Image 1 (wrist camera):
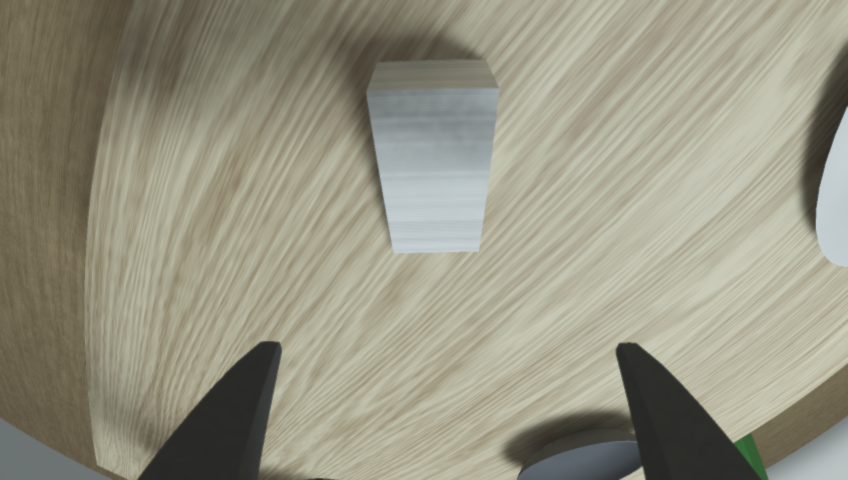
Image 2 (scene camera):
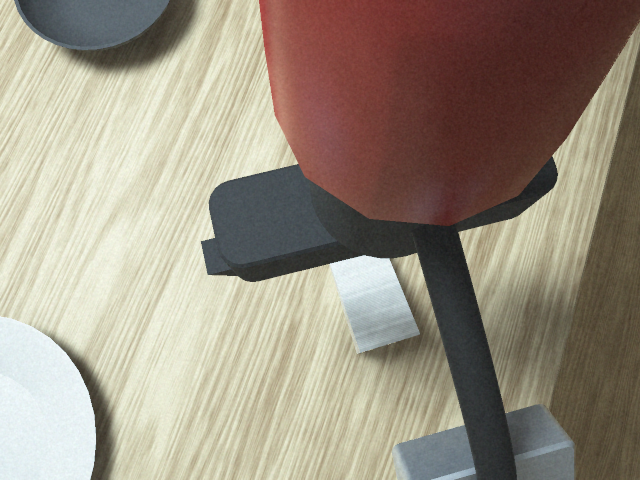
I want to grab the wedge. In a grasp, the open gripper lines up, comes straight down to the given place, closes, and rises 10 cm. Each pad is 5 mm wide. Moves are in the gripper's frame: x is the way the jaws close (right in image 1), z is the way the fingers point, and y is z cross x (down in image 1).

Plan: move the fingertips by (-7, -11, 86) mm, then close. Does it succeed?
Yes

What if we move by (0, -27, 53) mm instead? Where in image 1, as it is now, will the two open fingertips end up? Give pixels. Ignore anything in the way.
(302, 179) and (594, 185)

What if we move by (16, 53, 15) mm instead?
(353, 395) and (600, 391)

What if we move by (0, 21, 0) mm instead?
(294, 381) and (598, 381)

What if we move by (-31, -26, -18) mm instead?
(139, 325) and (556, 342)
